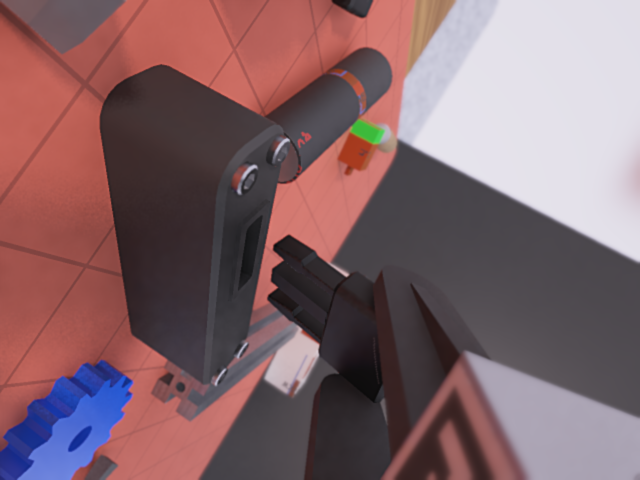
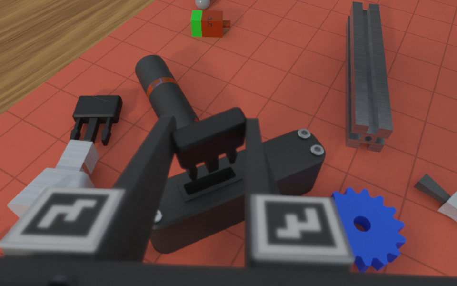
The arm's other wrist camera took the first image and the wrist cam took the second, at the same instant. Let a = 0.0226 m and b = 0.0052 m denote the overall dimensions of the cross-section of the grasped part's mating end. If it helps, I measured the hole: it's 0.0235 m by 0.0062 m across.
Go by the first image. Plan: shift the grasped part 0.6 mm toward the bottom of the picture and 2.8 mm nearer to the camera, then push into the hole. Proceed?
Not yet. Swing the grasped part's back end 6 degrees toward the top of the picture and 11 degrees further from the camera, pivoting on its tip. Then make that move, and push it straight in.
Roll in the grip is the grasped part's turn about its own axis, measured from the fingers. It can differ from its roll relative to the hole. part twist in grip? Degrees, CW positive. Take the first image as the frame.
-28°
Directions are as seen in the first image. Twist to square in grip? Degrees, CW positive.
+28°
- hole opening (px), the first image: [249, 254]
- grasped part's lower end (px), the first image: [277, 268]
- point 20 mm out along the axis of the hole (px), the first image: [321, 298]
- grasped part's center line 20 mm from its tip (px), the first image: [342, 319]
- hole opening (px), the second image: [210, 180]
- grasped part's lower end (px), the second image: [211, 166]
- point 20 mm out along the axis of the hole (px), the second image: [208, 153]
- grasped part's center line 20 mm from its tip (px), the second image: [210, 147]
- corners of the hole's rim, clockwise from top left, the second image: [182, 184], [230, 166], [236, 176], [187, 196]
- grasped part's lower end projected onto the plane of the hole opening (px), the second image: [212, 175]
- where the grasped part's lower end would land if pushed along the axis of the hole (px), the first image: [254, 254]
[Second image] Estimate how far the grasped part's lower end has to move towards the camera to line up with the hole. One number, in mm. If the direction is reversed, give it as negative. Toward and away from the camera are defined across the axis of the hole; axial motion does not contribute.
2.7
